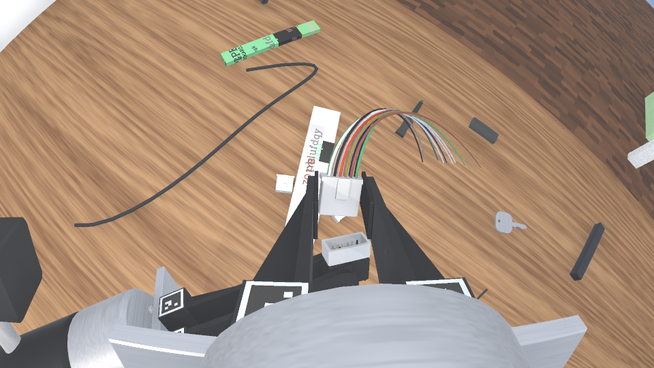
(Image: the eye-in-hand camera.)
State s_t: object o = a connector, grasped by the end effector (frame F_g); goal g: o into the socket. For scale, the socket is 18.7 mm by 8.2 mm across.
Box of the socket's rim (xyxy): [324, 233, 367, 250]
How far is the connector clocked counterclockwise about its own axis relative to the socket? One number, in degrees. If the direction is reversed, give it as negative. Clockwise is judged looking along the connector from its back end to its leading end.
-11
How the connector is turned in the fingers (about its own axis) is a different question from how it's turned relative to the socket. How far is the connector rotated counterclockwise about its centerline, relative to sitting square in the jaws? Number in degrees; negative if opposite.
8
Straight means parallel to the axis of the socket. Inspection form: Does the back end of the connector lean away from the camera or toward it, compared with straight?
The back end leans 10° away from the camera.
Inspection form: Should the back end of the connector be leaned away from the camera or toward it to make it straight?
The back end should be leaned 10° toward the camera.
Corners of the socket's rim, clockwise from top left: (324, 240), (360, 233), (367, 242), (330, 250)
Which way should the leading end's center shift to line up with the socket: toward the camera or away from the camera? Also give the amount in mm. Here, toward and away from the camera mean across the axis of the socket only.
Toward, 3 mm
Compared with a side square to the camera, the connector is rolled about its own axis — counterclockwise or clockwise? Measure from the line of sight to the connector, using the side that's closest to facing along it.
Counterclockwise
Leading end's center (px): (336, 213)
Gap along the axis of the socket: 14 mm
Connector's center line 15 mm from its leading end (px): (341, 182)
